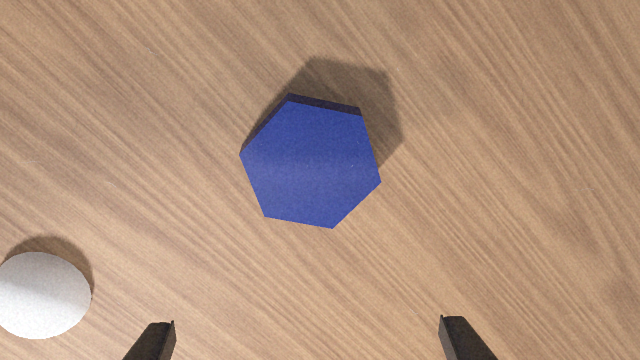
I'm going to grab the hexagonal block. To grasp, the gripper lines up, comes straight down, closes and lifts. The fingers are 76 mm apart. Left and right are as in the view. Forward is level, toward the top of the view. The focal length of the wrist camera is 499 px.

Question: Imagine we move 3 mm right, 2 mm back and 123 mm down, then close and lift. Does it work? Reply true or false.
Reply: true

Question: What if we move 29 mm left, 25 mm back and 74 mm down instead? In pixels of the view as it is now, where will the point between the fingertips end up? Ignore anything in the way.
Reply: [241, 258]

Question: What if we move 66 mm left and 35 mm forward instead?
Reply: [49, 226]
